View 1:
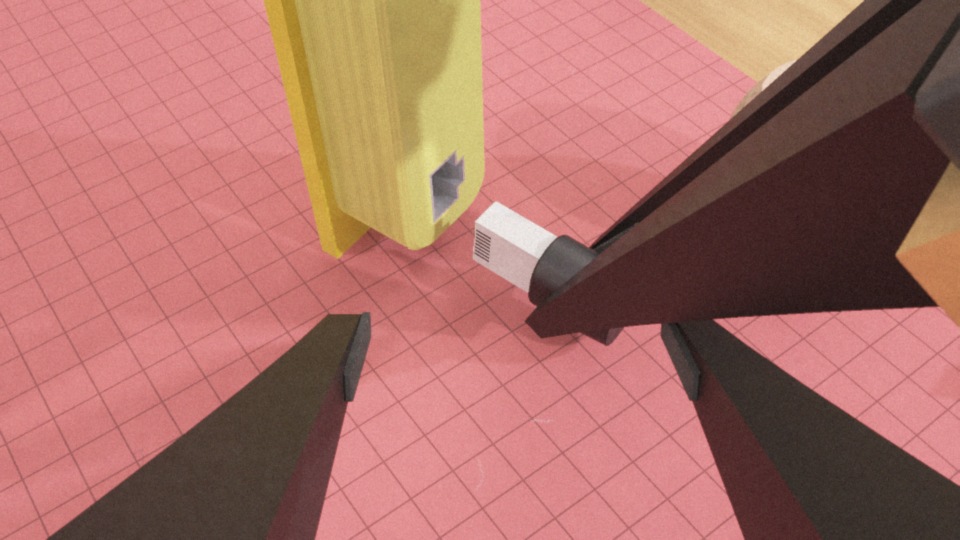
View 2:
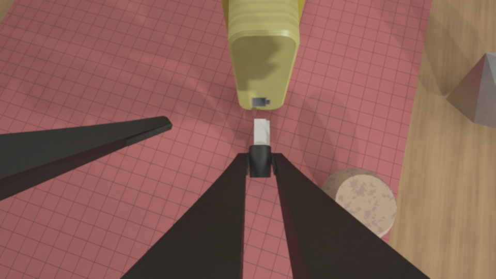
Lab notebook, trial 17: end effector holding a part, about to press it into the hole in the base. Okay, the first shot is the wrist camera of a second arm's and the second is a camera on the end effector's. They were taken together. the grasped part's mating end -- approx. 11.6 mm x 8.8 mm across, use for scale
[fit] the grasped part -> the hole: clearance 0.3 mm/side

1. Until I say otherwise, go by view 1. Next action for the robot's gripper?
Tilt the part's back end 2° up in the image and 3° towards the camera, pivoting on its leading end. Move the part 4 mm up in the image and 6 mm towards the camera. Then guide it straight in.
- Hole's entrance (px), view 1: [444, 187]
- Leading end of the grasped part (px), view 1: [483, 230]
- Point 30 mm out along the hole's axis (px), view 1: [574, 255]
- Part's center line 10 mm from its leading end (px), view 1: [525, 255]
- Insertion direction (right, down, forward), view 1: [-0.81, -0.45, 0.38]
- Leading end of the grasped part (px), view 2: [259, 121]
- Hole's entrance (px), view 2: [258, 102]
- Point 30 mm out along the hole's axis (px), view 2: [259, 154]
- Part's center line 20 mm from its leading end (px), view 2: [259, 155]
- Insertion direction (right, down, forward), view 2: [0.00, -0.97, 0.23]
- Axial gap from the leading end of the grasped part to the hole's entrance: 9 mm
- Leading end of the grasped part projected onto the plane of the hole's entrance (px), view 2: [259, 107]
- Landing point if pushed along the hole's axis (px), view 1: [447, 211]
